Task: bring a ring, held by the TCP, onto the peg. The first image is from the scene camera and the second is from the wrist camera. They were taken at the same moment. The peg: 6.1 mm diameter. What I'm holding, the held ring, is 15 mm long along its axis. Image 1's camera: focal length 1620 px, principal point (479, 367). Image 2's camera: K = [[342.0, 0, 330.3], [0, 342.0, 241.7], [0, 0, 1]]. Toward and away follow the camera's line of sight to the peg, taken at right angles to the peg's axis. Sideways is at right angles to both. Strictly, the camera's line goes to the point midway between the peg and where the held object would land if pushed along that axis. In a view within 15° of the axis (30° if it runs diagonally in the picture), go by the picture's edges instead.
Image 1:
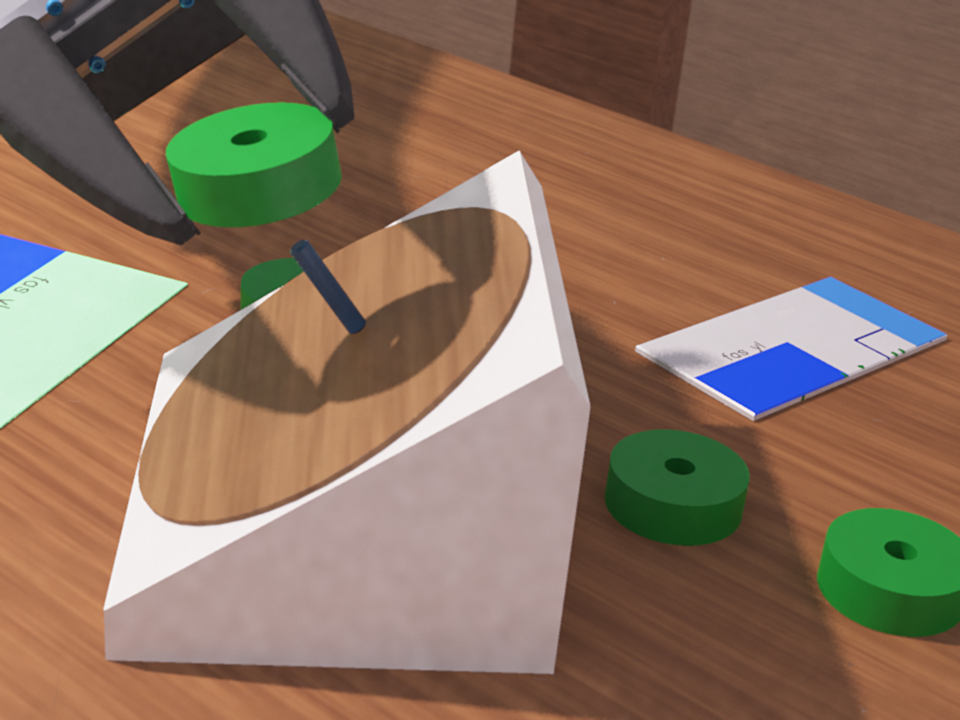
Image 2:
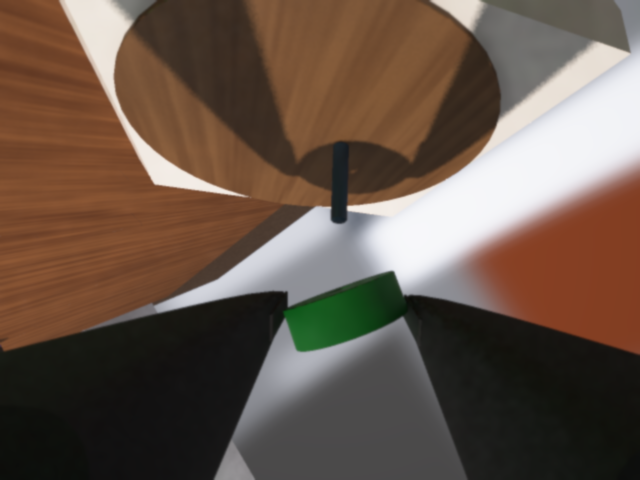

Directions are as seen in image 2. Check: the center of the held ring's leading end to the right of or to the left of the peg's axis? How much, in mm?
right, 0.6 mm
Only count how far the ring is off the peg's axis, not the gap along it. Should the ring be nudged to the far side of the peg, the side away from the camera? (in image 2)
No
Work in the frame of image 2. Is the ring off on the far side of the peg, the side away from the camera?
Yes
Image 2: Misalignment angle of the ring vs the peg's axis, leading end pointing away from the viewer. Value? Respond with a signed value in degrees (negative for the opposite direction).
-10
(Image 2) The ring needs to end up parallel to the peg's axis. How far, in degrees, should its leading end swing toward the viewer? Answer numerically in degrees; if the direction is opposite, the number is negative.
-10
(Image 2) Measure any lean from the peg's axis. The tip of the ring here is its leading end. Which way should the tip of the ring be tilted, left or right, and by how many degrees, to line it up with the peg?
Right, 21 degrees
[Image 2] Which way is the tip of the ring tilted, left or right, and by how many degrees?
Left, 21 degrees
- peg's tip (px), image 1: (297, 244)
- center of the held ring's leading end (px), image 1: (260, 188)
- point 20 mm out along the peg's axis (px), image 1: (256, 187)
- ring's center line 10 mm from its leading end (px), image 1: (252, 154)
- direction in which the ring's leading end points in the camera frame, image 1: [0.13, 0.84, 0.53]
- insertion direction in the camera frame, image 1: [0.51, 0.73, 0.45]
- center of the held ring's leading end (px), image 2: (338, 289)
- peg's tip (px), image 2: (338, 221)
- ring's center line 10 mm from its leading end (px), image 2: (347, 315)
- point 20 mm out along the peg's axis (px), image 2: (337, 277)
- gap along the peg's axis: 22.7 mm
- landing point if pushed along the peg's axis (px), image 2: (340, 231)
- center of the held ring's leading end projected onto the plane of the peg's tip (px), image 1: (308, 254)
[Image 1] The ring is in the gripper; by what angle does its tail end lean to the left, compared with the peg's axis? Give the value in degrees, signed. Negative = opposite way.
-21
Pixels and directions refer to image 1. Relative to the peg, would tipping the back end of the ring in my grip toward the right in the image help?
No
